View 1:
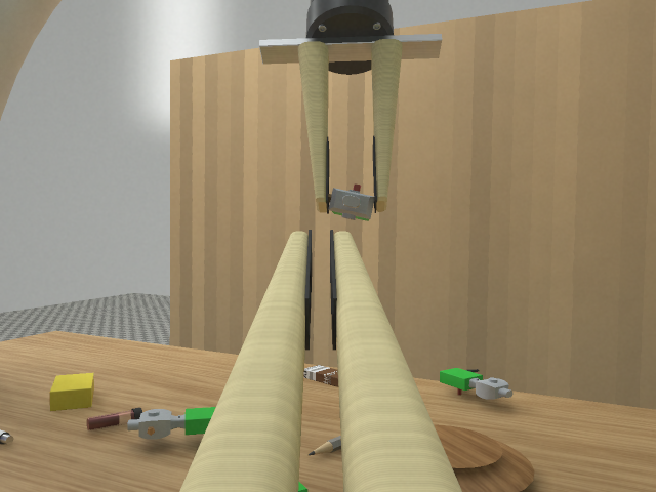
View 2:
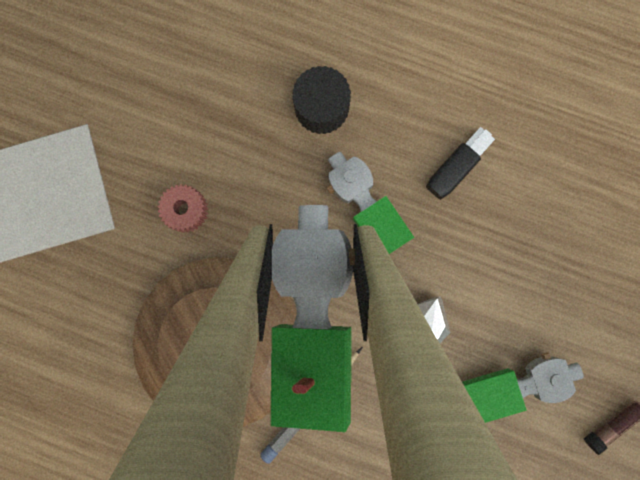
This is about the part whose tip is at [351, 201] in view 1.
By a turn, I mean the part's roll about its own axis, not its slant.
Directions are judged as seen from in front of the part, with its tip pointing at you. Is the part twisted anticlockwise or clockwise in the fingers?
Clockwise
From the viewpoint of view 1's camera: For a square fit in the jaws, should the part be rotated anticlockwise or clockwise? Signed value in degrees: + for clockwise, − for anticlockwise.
-13
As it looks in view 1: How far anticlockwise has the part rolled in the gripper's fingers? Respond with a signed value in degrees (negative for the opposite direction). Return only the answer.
-13
